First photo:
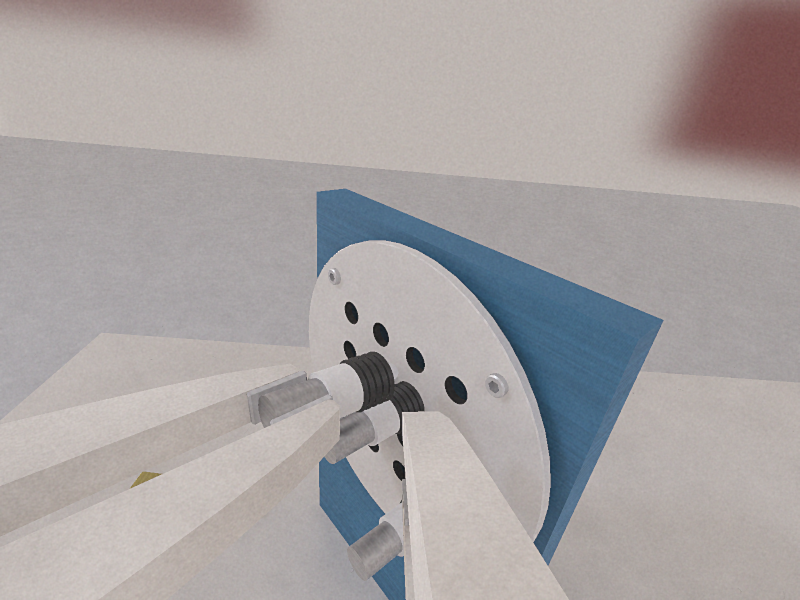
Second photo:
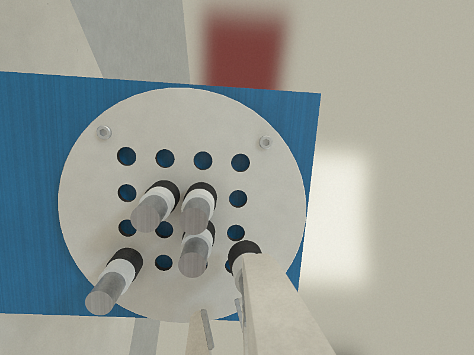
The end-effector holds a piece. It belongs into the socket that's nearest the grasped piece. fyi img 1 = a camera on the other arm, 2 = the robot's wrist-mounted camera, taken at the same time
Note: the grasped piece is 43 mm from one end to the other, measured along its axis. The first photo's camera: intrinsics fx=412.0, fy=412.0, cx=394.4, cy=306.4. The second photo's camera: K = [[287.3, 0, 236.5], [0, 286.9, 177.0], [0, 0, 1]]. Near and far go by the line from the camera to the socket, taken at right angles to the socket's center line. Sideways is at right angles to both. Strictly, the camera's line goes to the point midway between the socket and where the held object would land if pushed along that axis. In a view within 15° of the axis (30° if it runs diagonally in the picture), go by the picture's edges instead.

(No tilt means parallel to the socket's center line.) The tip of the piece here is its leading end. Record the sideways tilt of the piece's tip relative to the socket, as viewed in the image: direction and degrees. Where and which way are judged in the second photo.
Left, 5°

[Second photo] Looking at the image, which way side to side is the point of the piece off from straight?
Left

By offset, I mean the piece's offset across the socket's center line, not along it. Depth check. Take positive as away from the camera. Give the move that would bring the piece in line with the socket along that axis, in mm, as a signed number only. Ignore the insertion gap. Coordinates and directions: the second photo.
-3.7

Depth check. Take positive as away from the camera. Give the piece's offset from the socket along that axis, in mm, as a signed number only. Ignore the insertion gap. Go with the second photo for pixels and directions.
+3.7

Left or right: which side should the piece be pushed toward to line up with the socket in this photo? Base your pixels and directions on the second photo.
left
